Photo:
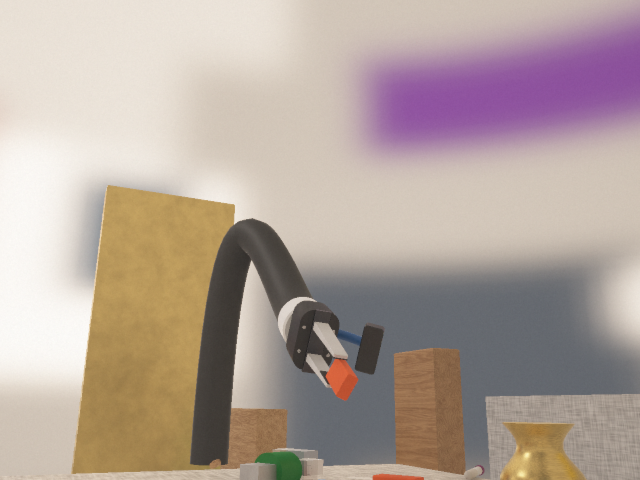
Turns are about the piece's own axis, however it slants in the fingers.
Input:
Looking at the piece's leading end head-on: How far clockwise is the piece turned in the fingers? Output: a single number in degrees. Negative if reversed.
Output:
17
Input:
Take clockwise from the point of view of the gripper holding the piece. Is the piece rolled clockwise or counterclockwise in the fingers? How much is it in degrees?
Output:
Counterclockwise, 17°
